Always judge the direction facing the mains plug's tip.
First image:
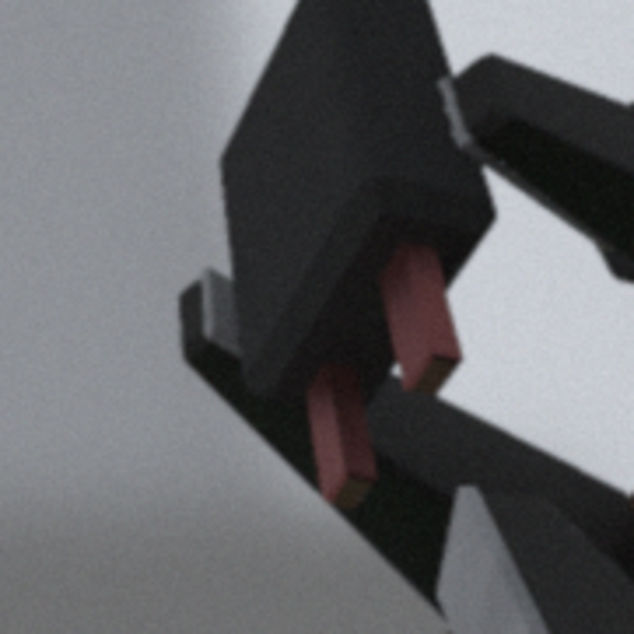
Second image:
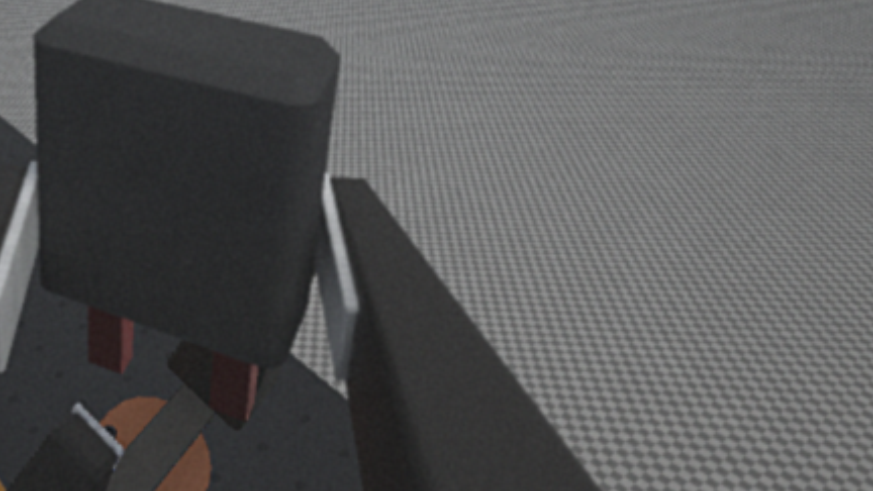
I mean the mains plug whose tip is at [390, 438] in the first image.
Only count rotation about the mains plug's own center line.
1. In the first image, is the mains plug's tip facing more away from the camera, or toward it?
Toward

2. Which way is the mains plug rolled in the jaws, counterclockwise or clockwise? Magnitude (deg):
Counterclockwise, 22°
